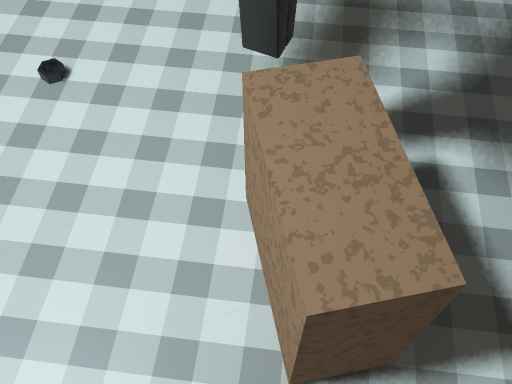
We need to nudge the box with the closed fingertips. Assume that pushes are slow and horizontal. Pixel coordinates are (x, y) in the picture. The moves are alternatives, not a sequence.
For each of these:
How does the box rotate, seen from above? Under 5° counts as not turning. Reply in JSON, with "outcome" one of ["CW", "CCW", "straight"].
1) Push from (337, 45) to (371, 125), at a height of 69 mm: {"outcome": "CW"}
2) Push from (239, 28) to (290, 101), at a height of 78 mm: {"outcome": "straight"}
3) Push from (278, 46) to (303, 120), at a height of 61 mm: {"outcome": "straight"}
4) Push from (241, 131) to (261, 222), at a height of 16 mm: {"outcome": "CCW"}
